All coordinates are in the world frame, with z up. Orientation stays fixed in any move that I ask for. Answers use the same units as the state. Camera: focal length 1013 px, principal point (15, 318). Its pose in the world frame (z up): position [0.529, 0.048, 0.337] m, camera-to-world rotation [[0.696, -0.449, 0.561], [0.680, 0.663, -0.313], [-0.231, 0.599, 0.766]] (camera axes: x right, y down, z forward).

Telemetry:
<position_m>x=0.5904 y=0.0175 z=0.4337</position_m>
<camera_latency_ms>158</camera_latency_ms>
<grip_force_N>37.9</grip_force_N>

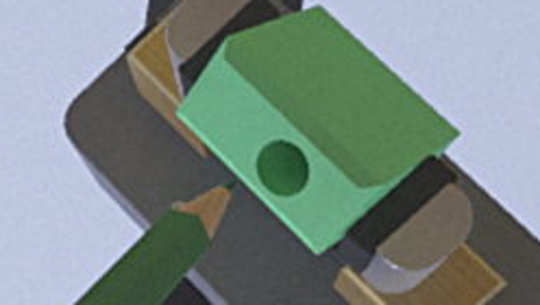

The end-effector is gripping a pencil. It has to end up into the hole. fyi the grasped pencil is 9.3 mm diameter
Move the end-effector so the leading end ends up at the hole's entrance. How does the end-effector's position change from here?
x=0.0131 y=0.0020 z=0.0020
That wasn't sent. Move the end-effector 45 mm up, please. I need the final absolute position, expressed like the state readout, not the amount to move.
x=0.5904 y=0.0175 z=0.4787
